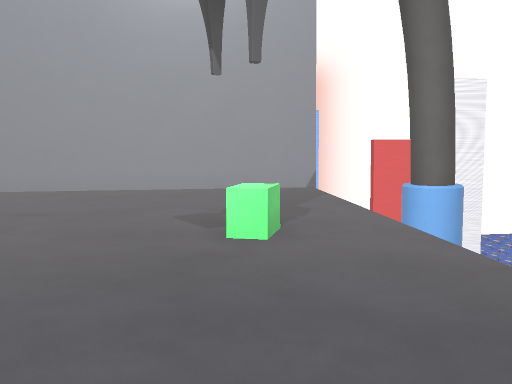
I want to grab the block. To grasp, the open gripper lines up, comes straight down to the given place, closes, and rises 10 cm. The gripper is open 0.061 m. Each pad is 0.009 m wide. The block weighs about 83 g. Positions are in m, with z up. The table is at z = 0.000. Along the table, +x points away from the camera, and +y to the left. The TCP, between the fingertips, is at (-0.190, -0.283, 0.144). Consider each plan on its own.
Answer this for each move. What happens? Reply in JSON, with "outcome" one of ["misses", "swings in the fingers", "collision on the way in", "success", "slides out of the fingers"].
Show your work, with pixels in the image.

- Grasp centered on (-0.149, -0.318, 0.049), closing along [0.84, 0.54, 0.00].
Open fingertips: (256, 177) and (293, 180)
Their height above the table: 0.049 m
Way in: clear.
Between the pads: nothing. They close 0.005 m short of it.
Answer: {"outcome": "misses"}

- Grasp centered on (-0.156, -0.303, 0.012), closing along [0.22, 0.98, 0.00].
Open fingertips: (227, 216) and (289, 218)
Their height above the table: 0.012 m
Way in: clear.
The fingers overlap it by 0.031 m from their tips.
Width at the pads: 0.036 m
Once gripped, the pads press on it head-on.
Weight: about 83 g
Center of mass: (254, 209), 0.013 m horizontally from the middle of where it's gripped
The pads can hold that.
Answer: {"outcome": "success"}

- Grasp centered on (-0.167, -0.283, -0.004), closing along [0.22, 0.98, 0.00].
Open fingertips: (205, 235) and (269, 237)
Their height above the table: -0.004 m
Way in: a finger hits the block at (272, 187).
Answer: {"outcome": "collision on the way in"}

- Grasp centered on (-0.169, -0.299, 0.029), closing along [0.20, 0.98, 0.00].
Open fingertips: (221, 200) and (287, 201)
Their height above the table: 0.029 m
Way in: clear.
The fingers overlap it by 0.014 m from their tips.
Width at the pads: 0.036 m
Once gripped, the pads press on it head-on.
Weight: about 83 g
Center of mass: (254, 209), 0.001 m horizontally from the middle of where it's gripped
The pads can hold that.
Answer: {"outcome": "success"}

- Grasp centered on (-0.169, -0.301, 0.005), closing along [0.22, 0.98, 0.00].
Open fingertips: (224, 226) and (289, 228)
Their height above the table: 0.005 m
Way in: clear.
The fingers overlap it by 0.038 m from their tips.
Width at the pads: 0.036 m
Once gripped, the pads press on it head-on.
Weight: about 83 g
Center of mass: (254, 209), 0.001 m horizontally from the middle of where it's gripped
The pads can hold that.
Answer: {"outcome": "success"}
